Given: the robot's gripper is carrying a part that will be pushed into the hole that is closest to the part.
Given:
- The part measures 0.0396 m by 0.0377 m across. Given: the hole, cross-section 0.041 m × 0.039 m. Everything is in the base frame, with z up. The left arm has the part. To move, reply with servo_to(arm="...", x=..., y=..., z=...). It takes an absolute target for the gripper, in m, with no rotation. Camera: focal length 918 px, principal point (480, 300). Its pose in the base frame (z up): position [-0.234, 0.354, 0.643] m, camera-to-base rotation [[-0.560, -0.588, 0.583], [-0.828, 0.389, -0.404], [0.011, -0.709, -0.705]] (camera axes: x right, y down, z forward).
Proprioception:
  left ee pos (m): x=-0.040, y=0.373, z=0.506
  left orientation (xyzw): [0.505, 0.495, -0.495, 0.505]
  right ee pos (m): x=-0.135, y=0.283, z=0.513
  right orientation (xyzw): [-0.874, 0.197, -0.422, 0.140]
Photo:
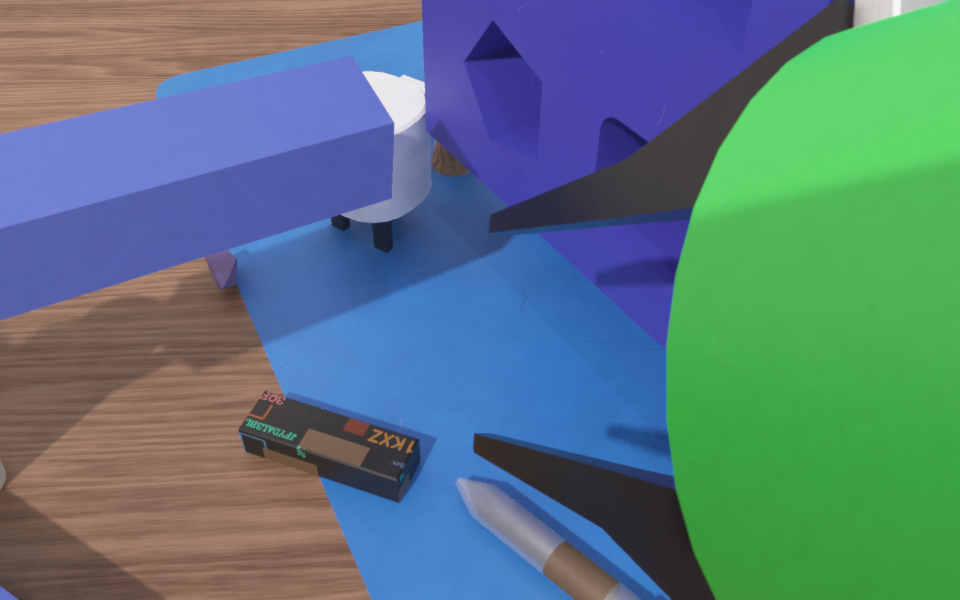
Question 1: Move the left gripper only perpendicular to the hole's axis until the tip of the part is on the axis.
servo_to(arm="left", x=-0.046, y=0.373, z=0.506)

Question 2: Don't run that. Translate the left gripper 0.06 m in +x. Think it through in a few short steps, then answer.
Now at x=-0.040, y=0.373, z=0.506
Move by x=0.060, y=0.000, z=0.000
x: -0.040 + 0.060 = 0.020
y: 0.373 + 0.000 = 0.373
z: 0.506 + 0.000 = 0.506
Final answer: servo_to(arm="left", x=0.020, y=0.373, z=0.506)
